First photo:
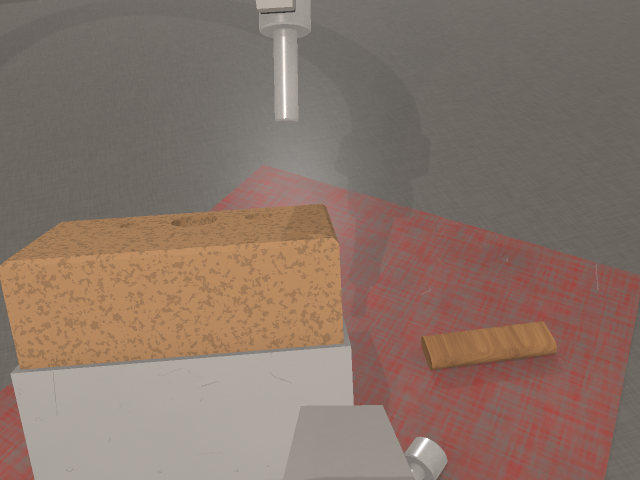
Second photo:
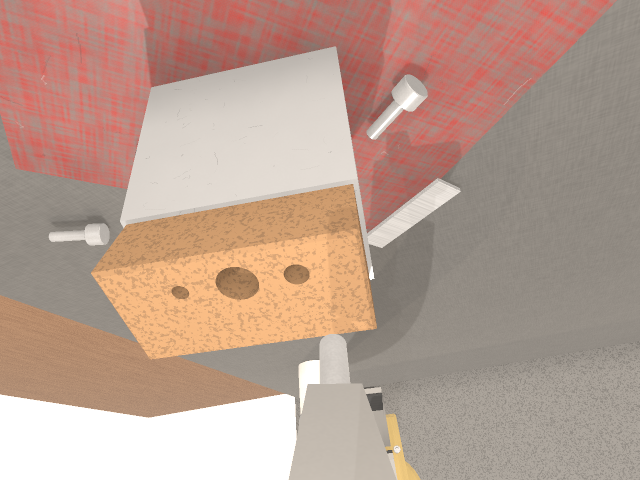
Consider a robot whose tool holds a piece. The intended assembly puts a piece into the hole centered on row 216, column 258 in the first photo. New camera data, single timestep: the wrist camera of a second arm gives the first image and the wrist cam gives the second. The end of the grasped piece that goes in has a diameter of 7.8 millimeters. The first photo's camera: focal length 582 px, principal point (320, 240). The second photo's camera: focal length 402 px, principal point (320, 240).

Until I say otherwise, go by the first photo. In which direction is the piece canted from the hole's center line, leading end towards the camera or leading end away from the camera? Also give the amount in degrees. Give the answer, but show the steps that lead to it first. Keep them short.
If it were straight, the piece would be seen about 85° from end-on
It's seen about 99° from end-on
Its rear end leans 99 - 85 = 14° away from the camera, so its leading end points towards the camera
Answer: 14° towards

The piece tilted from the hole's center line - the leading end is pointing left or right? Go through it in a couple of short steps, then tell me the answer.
Leading end at (286, 122)
30 mm back along its center line: (285, 30)
If it were straight, that would be at (280, 25)
The difference has a component of 5.6 px right
At about 3.1 px/mm, that's 5.6 / 3.1 = 1.8 mm
Its rear end leans asin(1.8 / 30) = 3° that way, so its leading end points left
Answer: left

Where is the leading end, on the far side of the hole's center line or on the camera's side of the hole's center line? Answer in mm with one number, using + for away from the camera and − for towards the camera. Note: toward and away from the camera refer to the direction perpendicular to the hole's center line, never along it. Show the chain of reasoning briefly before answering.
The first photo: leading end at (286, 122), hole at (258, 216)
The second photo: leading end at (332, 344), hole at (296, 274)
Let g be the gap along the axis, d the offset away from the first photo's camera, and s the offset to the right in the first photo
s ≈ 12.1 mm
In the first photo it looks 30.3 mm out along the axis: 0.97 g + 0.23 d - 0.01 s = 30.3
In the second photo it looks 19.3 mm out along the axis: 0.64 g - 0.73 d - 0.24 s = 19.3
Solving: g = 31.9 mm, d = -2.4 mm
Answer: -2.4

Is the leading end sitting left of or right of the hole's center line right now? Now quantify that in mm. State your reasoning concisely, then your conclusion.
Leading end at (286, 122), hole at (258, 216)
Gap along the axis ≈ 31.8 mm
Pushed straight in, it lands at (293, 215)
Its miss has a component of 34.8 px right
Scale that way ≈ 2.88 px/mm
Offset = 34.8 / 2.88 = 12.1 mm
Answer: 12.1 mm right
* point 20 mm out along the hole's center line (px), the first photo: (253, 159)
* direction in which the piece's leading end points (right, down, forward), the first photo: [0.01, 1.00, 0.04]
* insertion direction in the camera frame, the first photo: [0.05, 0.96, 0.28]
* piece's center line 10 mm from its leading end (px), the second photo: (334, 366)
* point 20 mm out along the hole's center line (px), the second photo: (293, 315)
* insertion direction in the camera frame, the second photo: [0.01, -0.57, 0.82]
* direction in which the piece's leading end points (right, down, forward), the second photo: [0.00, -0.36, 0.93]
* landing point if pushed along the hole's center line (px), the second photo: (331, 273)
